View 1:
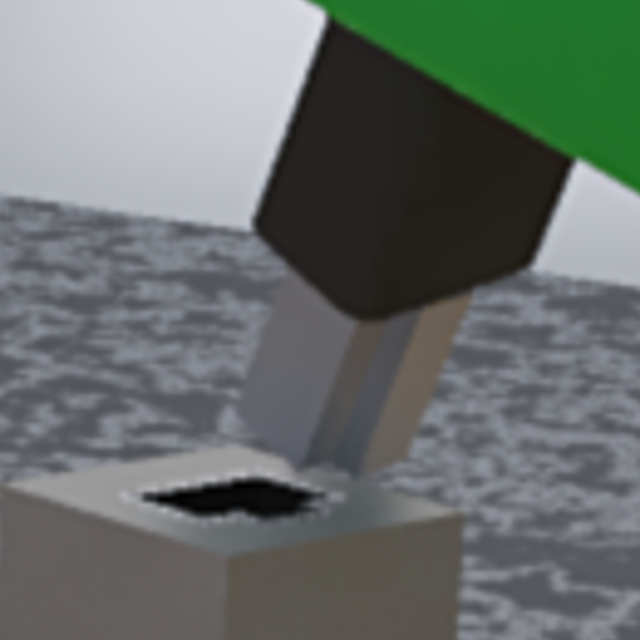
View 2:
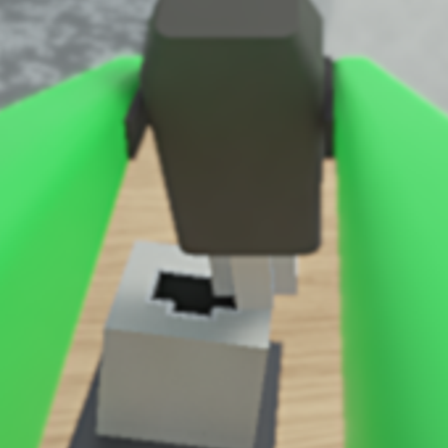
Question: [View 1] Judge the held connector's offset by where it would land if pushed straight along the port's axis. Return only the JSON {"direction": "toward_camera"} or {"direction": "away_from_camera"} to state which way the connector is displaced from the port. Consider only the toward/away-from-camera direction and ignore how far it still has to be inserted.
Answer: {"direction": "away_from_camera"}
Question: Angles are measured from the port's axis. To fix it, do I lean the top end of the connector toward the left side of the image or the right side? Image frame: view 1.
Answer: Left side
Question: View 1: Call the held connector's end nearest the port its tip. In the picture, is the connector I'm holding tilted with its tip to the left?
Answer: Yes
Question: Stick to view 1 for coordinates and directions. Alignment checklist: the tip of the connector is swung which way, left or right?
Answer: left
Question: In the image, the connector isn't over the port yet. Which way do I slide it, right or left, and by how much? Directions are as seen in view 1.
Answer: Left, 5.8 mm
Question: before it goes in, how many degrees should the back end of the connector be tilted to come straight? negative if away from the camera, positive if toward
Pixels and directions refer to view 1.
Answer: -25°
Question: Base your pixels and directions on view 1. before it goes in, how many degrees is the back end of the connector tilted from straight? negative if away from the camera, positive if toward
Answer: +25°
